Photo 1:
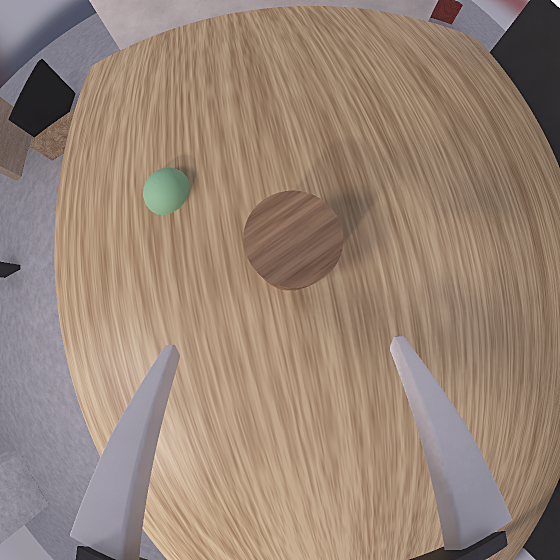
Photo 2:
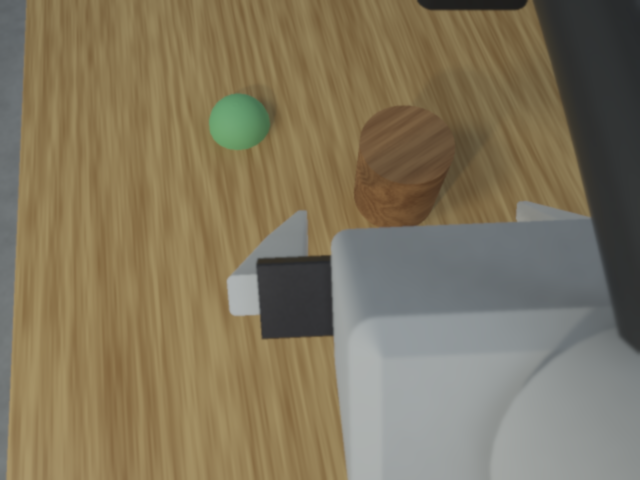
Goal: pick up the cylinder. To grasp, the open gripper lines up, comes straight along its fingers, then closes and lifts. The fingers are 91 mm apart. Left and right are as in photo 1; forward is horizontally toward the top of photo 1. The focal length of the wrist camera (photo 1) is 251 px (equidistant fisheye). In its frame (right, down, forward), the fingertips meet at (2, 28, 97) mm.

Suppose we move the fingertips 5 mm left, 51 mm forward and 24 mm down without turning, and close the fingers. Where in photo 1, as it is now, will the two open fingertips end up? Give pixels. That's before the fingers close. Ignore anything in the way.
(188, 243) and (362, 236)

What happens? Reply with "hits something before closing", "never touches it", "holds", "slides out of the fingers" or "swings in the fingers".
holds

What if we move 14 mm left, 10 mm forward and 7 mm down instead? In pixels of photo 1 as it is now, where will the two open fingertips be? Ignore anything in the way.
(155, 324) and (356, 319)
